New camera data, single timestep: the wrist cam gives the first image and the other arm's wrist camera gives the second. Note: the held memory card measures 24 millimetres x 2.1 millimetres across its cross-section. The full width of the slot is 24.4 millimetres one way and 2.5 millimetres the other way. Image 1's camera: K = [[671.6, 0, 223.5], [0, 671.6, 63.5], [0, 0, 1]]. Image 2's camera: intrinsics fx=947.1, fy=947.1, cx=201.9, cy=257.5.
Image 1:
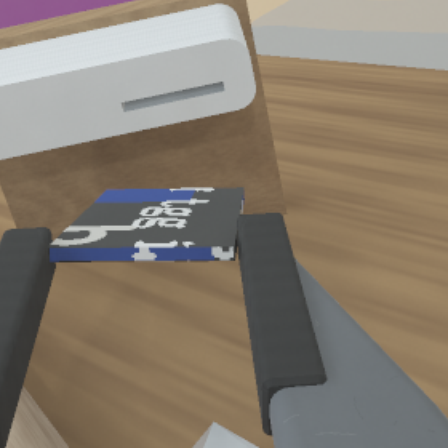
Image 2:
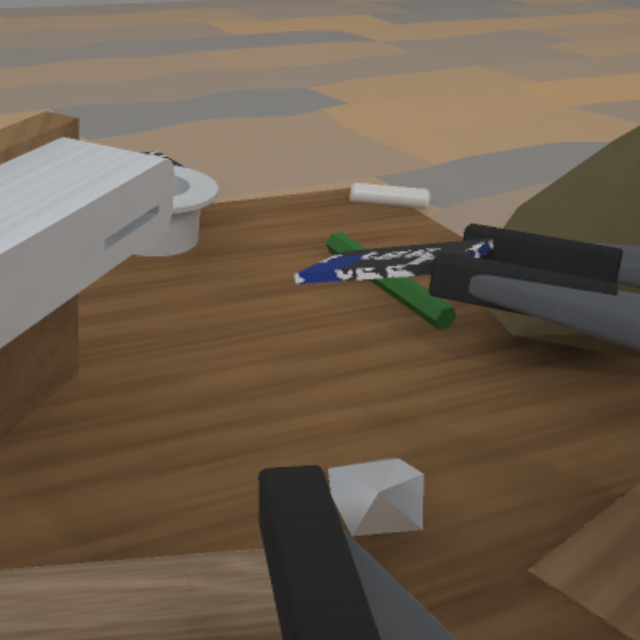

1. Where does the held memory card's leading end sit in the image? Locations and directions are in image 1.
[175, 194]
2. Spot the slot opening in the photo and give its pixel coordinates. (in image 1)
[173, 96]
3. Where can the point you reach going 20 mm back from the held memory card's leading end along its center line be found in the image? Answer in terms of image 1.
[156, 226]
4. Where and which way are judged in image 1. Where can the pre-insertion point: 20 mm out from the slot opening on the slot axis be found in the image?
[173, 136]
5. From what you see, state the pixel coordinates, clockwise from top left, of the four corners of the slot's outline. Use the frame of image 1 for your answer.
[121, 102], [223, 81], [225, 90], [123, 112]
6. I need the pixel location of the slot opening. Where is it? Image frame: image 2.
[133, 226]
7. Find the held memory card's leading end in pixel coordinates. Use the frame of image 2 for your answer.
[320, 266]
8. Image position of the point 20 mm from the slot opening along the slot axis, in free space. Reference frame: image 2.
[215, 246]
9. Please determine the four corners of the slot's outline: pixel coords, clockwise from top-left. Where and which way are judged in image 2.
[104, 239], [159, 204], [158, 214], [104, 250]
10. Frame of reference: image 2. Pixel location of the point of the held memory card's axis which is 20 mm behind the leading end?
[414, 259]
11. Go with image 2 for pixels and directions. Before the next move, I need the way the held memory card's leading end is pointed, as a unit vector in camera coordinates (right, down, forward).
[-0.83, 0.08, 0.55]
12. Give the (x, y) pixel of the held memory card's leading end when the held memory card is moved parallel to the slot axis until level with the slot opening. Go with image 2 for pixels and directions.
[134, 222]
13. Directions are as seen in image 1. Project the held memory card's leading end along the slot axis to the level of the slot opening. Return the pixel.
[174, 93]
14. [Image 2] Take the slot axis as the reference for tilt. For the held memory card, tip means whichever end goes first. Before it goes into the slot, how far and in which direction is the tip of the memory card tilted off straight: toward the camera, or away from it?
13° away from the camera
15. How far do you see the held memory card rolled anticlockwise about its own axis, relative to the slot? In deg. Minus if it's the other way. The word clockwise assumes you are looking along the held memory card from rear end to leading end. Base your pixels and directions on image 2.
-9
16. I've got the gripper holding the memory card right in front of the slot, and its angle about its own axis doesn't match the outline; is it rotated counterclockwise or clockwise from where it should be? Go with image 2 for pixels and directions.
It's rotated 9° clockwise from where it should be.
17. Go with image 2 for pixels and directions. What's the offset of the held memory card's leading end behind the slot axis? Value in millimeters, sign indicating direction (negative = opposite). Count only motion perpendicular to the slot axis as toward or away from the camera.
0
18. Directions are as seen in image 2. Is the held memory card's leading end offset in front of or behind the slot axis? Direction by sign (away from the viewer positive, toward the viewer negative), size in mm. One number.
0
